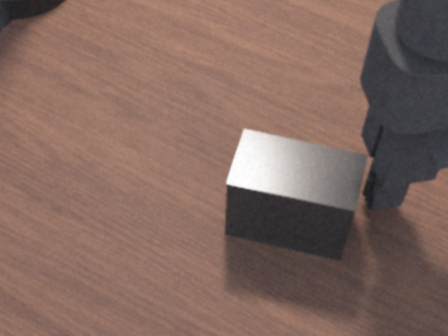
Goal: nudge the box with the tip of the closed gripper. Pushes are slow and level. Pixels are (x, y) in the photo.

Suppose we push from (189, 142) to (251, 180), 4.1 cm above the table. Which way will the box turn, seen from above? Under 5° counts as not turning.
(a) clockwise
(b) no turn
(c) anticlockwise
c
